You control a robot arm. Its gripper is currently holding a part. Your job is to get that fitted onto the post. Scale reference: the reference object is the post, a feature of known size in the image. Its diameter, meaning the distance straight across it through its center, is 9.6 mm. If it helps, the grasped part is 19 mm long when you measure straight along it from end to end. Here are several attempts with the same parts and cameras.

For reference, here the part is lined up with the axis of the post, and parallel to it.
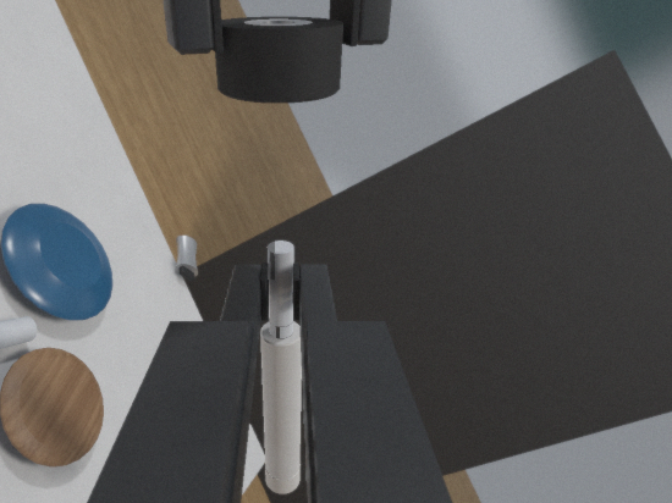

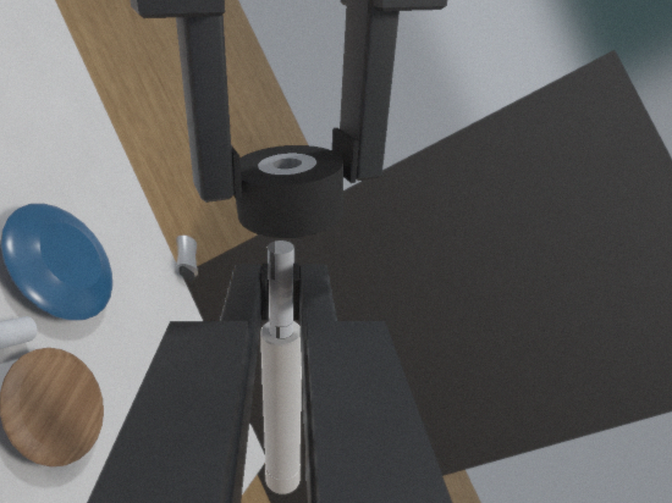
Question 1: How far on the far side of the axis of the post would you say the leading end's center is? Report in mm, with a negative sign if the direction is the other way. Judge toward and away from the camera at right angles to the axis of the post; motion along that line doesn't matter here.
1.2

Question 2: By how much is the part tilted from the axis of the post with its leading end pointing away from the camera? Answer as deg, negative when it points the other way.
0

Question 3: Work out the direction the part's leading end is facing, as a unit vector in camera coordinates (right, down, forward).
[0.07, 0.86, 0.51]

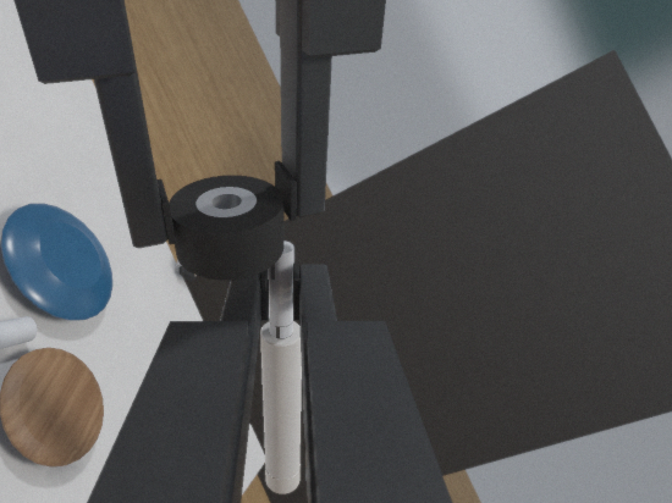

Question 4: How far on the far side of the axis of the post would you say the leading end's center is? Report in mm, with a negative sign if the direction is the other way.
-6.0

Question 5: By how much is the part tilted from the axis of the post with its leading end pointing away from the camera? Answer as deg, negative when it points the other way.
5

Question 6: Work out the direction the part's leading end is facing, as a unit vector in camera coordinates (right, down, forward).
[0.00, 0.81, 0.58]

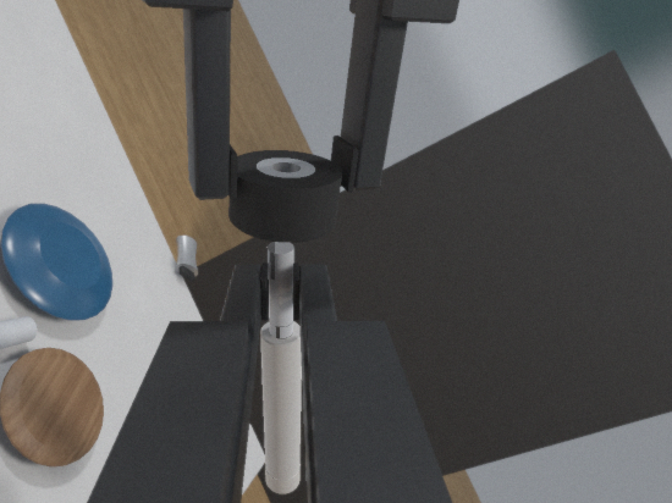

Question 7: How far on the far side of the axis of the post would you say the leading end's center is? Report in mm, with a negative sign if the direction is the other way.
-1.9

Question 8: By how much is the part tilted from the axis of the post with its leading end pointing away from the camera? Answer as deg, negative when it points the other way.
-2

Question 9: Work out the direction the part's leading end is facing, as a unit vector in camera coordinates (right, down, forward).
[-0.07, 0.87, 0.48]

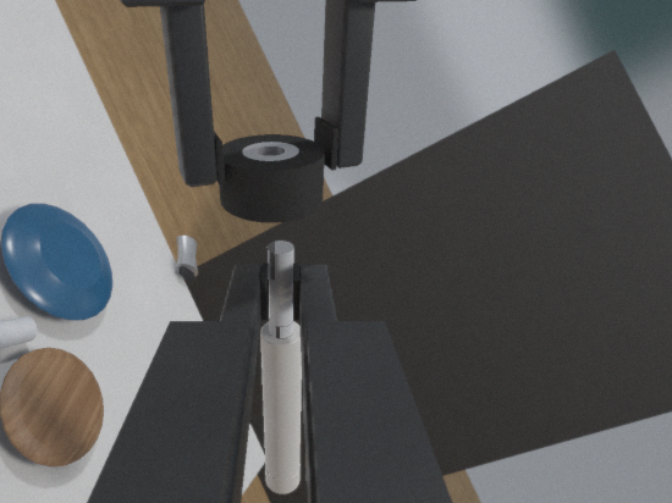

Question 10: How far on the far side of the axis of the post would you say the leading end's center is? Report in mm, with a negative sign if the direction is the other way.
8.6

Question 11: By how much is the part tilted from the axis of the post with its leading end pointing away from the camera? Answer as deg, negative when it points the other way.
0

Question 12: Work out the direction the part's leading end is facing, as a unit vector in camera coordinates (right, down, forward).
[0.00, 0.86, 0.51]

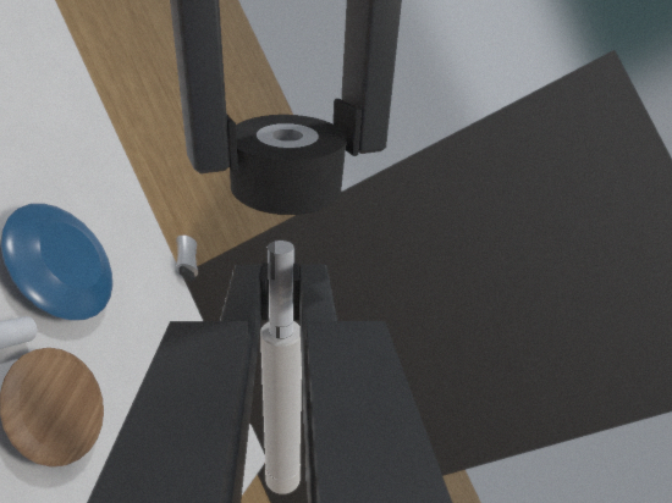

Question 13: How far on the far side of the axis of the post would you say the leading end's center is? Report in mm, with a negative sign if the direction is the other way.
-1.4

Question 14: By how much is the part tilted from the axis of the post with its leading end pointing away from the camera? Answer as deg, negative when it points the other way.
5

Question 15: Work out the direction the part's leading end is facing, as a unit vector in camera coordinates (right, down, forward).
[-0.03, 0.81, 0.58]
